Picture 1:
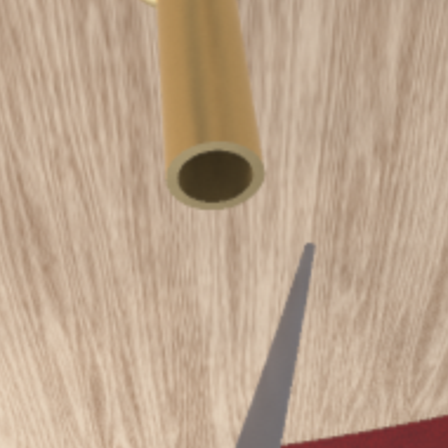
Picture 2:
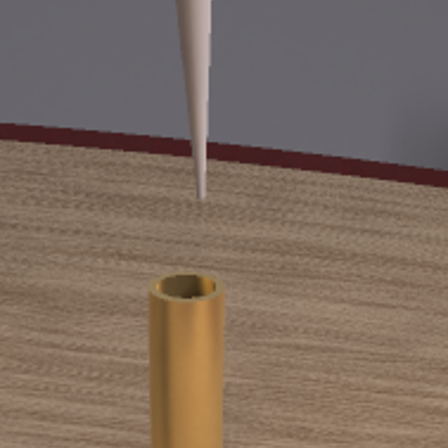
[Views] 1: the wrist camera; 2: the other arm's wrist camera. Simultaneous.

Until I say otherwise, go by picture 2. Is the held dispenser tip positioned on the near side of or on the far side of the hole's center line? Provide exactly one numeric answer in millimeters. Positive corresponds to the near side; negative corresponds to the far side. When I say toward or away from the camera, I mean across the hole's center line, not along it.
-9.8
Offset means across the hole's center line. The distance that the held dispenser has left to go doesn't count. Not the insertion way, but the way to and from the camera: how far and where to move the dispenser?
9.8 mm closer to the camera
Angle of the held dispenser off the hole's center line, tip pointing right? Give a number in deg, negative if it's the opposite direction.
2
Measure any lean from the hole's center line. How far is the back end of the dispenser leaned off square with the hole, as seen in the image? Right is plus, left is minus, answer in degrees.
-2°
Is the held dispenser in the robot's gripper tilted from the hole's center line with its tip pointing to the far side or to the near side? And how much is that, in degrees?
18° to the far side
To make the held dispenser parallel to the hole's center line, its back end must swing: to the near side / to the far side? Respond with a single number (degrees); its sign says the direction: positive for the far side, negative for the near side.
18
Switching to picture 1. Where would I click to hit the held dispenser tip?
[310, 246]
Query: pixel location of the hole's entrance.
[215, 177]
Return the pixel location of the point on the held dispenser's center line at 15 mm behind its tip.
[284, 348]
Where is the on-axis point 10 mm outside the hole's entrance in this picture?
[222, 237]
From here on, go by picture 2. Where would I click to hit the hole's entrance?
[186, 286]
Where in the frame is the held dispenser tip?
[200, 196]
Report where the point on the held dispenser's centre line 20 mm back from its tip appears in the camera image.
[196, 89]
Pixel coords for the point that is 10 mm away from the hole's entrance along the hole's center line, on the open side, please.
[186, 225]
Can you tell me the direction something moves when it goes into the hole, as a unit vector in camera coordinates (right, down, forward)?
[-0.03, 0.88, 0.48]
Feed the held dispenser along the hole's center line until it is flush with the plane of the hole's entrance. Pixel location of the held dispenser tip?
[200, 262]
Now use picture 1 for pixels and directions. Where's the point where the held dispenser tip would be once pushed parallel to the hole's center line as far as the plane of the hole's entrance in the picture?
[296, 177]
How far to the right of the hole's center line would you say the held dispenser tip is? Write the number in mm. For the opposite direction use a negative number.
9.8
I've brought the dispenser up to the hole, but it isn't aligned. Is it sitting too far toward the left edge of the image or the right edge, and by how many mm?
The right edge, 9.8 mm
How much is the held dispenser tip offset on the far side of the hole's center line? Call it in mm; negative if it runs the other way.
2.3
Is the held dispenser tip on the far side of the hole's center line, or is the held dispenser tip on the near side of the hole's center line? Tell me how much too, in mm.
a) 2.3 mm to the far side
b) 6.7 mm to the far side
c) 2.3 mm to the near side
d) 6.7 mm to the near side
a
